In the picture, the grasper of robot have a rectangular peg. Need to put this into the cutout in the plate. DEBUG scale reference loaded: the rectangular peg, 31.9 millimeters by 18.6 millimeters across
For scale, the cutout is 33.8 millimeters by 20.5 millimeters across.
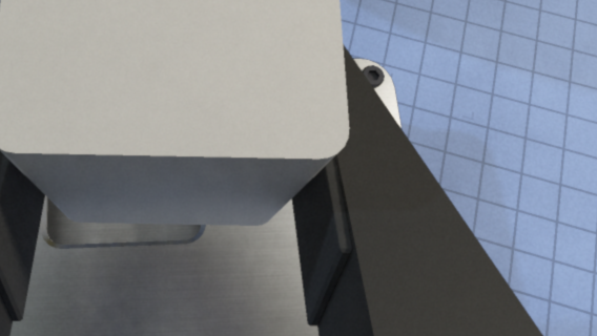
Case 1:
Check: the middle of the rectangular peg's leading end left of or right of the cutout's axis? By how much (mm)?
right, 10.4 mm
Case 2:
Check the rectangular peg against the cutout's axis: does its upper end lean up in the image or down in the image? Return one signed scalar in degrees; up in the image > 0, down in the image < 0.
-1
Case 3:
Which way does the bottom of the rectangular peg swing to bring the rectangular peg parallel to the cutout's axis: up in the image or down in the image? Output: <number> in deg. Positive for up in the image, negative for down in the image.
-1
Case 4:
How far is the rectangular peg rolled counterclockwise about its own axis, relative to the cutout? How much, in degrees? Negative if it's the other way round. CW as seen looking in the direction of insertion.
-3
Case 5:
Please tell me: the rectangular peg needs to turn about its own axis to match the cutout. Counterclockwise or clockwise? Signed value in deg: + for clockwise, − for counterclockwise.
-3
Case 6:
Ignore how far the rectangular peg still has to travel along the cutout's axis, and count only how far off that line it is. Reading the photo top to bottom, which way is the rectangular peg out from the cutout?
Toward the bottom
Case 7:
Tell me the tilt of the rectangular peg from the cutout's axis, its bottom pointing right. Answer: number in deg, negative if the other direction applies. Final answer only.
0
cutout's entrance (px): (123, 194)
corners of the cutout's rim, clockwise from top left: (47, 152), (197, 146), (202, 238), (44, 244)
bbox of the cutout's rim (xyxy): [44, 146, 202, 244]
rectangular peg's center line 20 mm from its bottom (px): (169, 125)
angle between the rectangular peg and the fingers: 68°
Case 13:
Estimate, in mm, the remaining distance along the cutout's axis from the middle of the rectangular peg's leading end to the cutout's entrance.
Unclear from nearly end-on: about 35 to 50 mm. A side view would help.
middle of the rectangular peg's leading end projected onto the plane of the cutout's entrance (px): (170, 212)
